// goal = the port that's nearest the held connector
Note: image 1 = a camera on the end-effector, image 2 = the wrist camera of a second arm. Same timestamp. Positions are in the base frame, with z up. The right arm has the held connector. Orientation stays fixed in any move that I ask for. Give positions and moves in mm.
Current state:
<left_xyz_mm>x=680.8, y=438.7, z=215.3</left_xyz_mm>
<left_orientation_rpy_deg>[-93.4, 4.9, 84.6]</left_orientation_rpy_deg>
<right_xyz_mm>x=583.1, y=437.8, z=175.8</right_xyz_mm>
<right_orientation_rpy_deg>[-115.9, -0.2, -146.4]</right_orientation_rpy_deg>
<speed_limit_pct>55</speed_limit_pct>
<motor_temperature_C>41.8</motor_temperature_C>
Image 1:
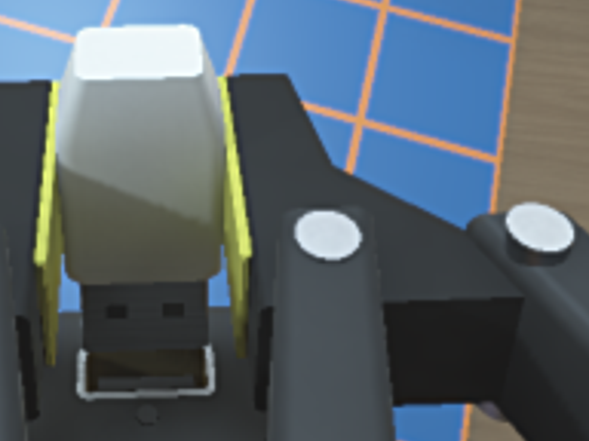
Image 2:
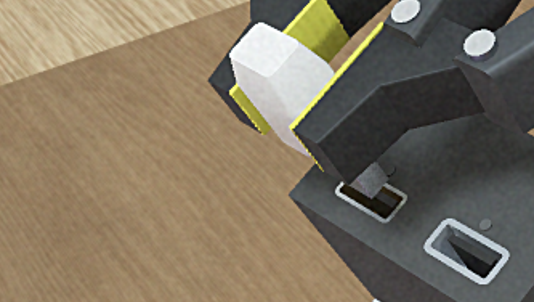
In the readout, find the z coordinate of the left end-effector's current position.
215.3
